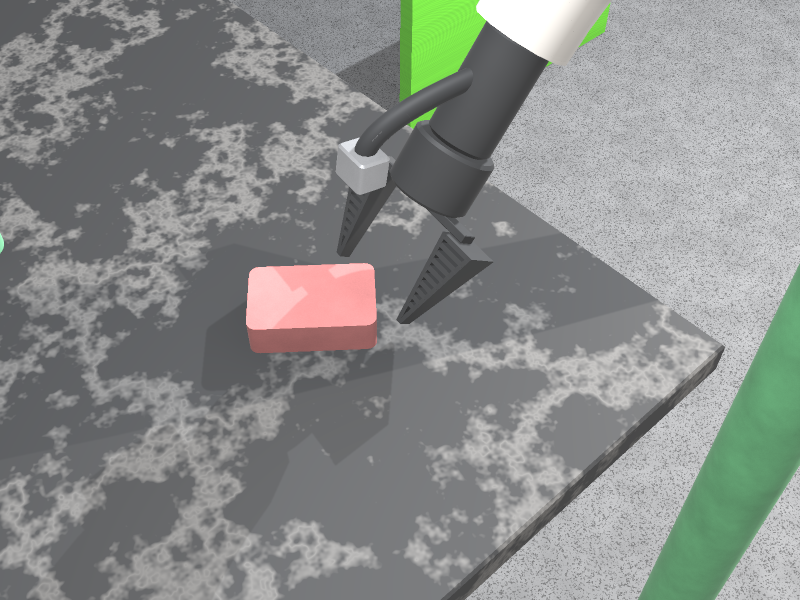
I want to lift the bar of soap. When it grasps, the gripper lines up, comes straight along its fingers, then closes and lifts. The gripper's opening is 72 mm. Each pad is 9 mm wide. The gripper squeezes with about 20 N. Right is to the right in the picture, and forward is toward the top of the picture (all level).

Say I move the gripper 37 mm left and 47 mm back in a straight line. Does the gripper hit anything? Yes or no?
Yes
